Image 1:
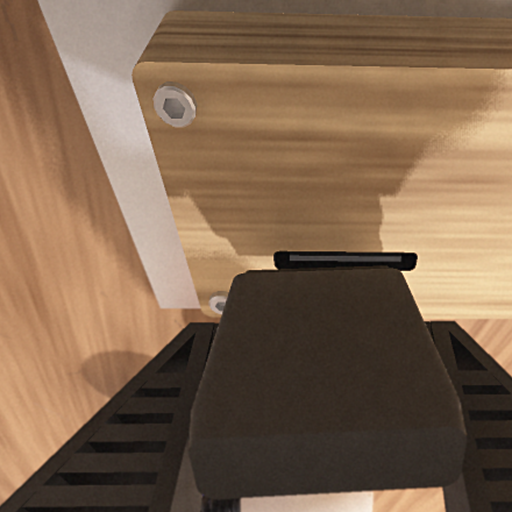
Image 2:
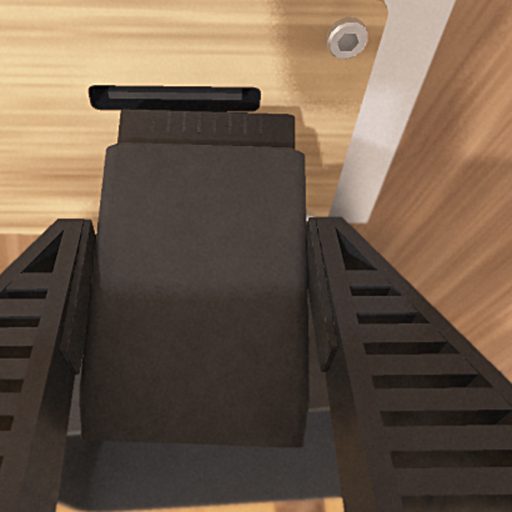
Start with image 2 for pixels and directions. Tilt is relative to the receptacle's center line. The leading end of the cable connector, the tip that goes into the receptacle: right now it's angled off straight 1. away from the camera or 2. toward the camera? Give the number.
2

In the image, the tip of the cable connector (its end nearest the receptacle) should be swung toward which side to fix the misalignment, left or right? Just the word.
left

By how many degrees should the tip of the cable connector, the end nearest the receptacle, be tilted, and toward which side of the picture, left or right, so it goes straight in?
2° to the left

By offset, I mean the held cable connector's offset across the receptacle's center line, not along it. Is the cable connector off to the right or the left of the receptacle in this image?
The right

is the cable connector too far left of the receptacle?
no

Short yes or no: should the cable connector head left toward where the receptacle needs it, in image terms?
Yes
